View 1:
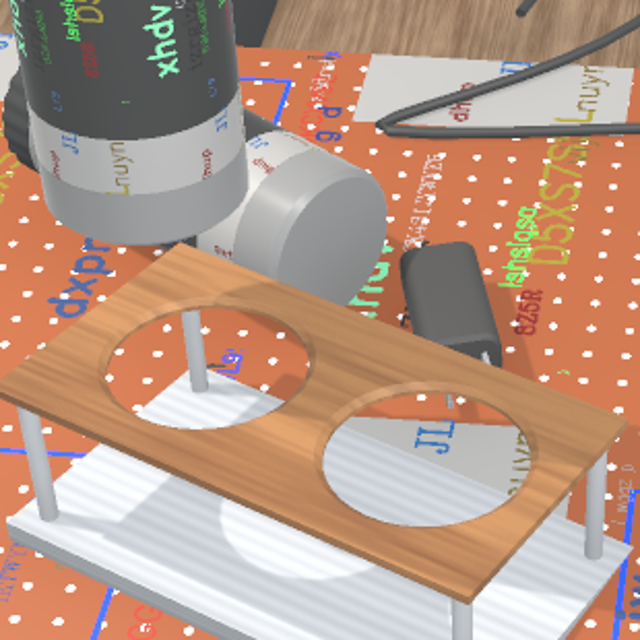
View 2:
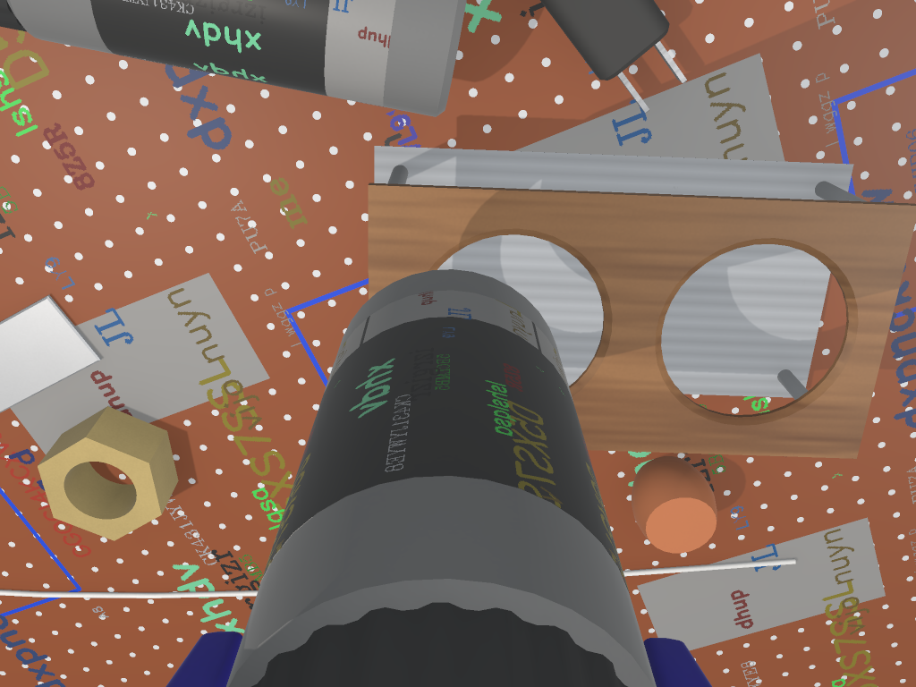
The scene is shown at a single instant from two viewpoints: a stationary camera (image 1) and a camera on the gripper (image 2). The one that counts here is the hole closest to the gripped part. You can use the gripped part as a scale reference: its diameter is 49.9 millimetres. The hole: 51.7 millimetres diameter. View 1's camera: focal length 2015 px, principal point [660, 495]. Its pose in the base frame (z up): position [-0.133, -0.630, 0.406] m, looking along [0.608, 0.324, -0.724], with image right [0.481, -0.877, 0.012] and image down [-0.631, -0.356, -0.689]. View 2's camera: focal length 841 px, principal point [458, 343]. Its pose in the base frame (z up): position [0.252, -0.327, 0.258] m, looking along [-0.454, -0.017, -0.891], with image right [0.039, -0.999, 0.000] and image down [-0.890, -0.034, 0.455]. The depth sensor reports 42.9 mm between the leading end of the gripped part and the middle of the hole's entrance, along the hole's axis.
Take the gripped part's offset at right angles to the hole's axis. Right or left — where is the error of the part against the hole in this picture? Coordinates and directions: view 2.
Left

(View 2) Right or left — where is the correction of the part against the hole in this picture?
Right

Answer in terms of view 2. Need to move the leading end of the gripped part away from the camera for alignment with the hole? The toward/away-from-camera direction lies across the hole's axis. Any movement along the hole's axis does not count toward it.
Yes

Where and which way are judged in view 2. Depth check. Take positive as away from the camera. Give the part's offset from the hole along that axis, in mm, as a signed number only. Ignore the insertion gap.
-7
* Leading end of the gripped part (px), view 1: [148, 192]
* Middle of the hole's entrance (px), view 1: [207, 360]
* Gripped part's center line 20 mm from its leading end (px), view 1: [138, 123]
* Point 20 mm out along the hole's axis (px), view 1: [199, 298]
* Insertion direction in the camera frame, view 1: [-0.05, 0.74, 0.67]
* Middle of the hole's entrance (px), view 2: [510, 327]
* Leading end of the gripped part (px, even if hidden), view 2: [448, 372]
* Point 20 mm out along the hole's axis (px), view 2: [515, 356]
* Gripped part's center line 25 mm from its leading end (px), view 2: [447, 424]
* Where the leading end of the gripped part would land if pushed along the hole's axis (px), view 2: [449, 308]
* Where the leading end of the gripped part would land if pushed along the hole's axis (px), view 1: [167, 329]

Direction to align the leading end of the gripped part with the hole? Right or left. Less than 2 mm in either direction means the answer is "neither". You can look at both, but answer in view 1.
Right

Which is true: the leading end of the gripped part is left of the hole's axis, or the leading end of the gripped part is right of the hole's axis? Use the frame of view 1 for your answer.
Left
